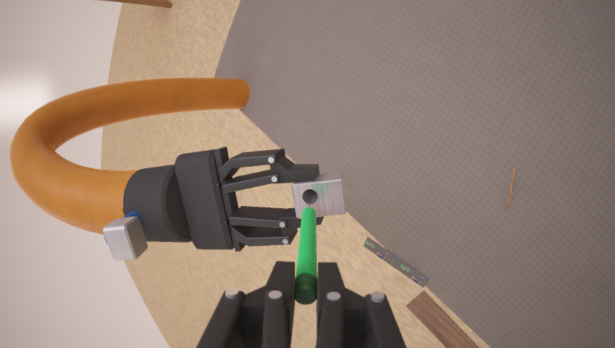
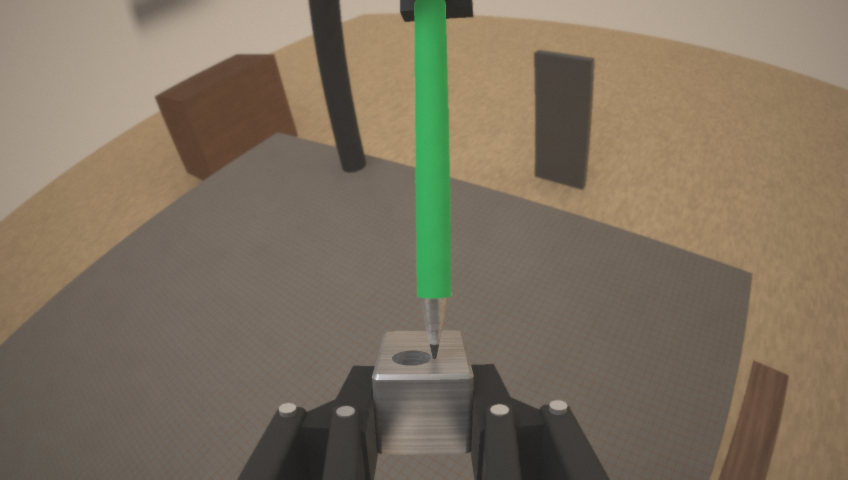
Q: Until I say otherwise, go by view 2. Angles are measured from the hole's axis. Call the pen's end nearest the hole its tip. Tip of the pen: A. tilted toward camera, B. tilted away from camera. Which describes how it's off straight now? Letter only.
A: A

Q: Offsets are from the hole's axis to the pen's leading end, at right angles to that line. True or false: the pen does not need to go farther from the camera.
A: False

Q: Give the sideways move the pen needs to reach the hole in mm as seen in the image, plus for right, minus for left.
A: -7 mm

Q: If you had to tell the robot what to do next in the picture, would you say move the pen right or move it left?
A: I'd say move it left.

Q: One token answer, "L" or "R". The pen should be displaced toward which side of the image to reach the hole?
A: L
